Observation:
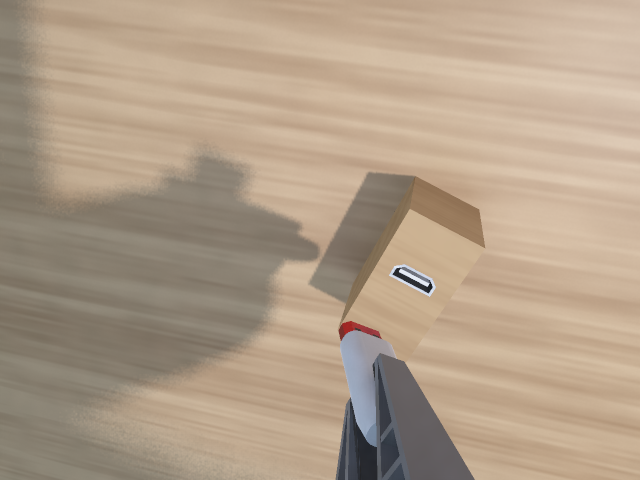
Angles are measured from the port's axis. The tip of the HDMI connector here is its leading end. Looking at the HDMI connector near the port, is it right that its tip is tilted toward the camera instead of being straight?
No

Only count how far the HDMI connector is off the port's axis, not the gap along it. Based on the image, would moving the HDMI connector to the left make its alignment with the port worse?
Yes

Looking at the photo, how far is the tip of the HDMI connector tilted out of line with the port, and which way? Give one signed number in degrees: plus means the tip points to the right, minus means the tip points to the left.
-17°

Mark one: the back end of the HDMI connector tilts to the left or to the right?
right

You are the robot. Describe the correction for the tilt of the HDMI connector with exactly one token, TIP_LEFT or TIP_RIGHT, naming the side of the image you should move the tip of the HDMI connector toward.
TIP_RIGHT

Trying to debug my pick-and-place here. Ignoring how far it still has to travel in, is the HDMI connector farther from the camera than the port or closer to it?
Farther

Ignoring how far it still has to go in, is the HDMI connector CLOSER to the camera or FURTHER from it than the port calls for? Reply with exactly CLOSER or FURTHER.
FURTHER

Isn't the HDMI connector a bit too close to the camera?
No
